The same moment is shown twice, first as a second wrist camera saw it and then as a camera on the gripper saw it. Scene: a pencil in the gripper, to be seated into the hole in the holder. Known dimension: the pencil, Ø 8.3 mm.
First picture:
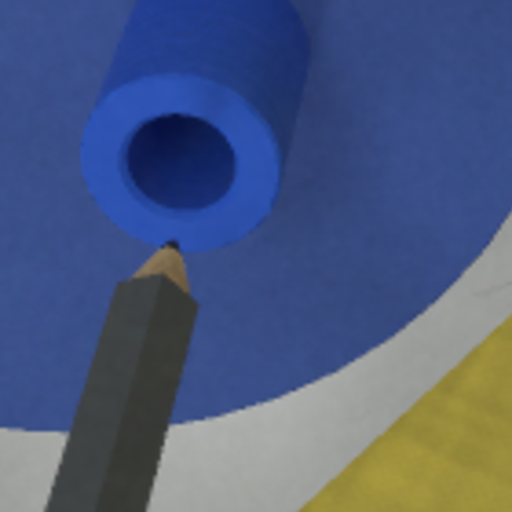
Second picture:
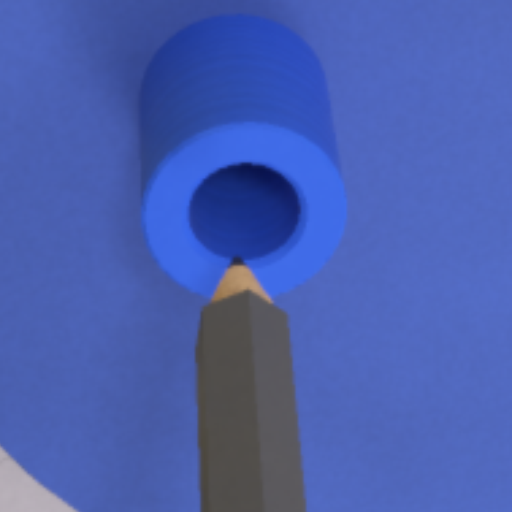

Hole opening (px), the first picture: (180, 166)
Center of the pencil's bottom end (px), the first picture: (173, 242)
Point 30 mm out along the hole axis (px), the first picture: (122, 352)
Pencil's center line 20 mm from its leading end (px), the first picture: (136, 371)
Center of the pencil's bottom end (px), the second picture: (237, 260)
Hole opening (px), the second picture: (244, 215)
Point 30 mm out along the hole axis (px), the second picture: (261, 400)
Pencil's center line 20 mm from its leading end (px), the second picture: (245, 390)
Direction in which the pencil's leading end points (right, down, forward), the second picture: [-0.15, -0.39, 0.91]
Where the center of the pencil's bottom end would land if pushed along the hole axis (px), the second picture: (232, 201)
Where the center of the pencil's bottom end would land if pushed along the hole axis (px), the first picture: (191, 182)

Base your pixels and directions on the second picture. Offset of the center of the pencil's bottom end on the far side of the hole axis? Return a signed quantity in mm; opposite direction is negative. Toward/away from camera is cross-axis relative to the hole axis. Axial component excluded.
-2

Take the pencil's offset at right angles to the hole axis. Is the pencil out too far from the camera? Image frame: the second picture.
No
